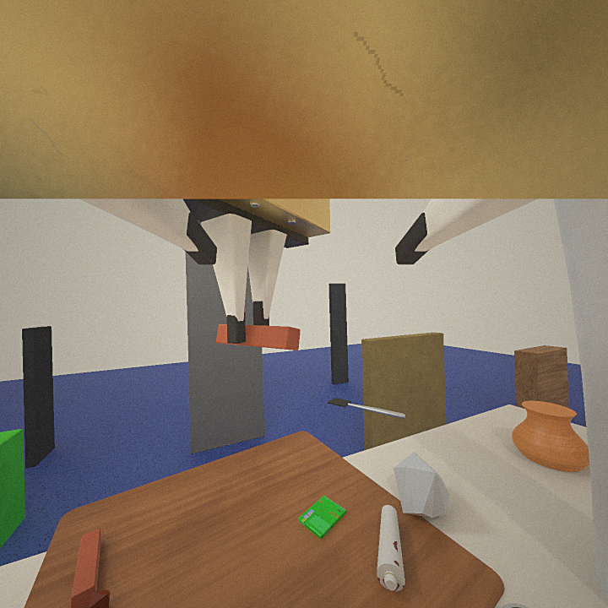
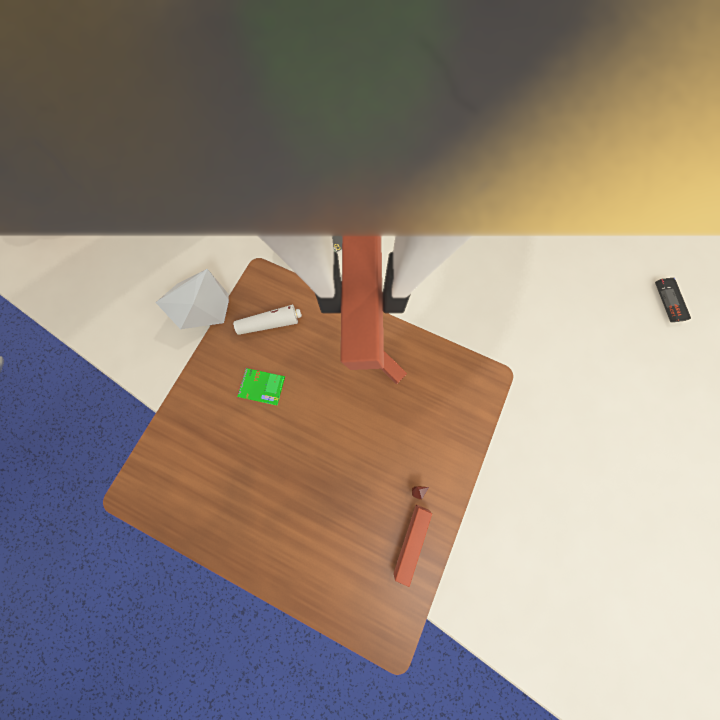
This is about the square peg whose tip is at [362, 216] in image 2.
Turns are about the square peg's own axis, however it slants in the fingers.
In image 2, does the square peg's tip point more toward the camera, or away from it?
Away
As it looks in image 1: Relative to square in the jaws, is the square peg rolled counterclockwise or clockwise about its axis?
Clockwise
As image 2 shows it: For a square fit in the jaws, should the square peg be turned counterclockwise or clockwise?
Clockwise
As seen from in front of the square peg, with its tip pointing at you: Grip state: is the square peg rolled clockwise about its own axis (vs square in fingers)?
Yes
